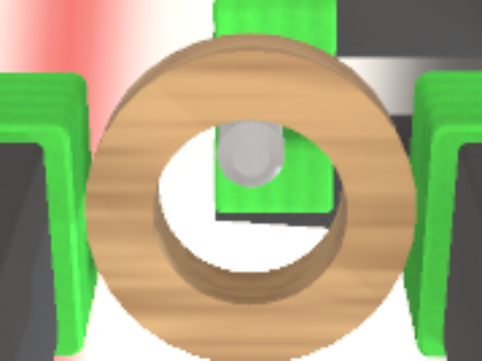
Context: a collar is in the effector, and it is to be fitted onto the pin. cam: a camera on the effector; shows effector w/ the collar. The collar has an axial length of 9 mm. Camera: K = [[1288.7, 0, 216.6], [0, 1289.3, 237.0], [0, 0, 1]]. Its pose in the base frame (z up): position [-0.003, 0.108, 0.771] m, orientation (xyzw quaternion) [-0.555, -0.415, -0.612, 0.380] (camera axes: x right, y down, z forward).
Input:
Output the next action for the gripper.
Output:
It's lined up and straight, so guide it straight on.

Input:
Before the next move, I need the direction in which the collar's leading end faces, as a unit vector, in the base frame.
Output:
[0.02, 1.00, 0.03]

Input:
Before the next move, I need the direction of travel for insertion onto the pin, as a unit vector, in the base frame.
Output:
[0.03, 1.00, 0.03]
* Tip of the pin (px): [250, 158]
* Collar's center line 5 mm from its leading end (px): [250, 202]
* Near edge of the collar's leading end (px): [250, 32]
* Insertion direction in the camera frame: [0.02, -0.33, 0.94]
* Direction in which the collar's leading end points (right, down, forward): [0.03, -0.34, 0.94]
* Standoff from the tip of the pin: 2.1 mm
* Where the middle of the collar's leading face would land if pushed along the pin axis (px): [250, 180]
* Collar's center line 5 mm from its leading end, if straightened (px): [250, 202]
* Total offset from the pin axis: 2.4 mm
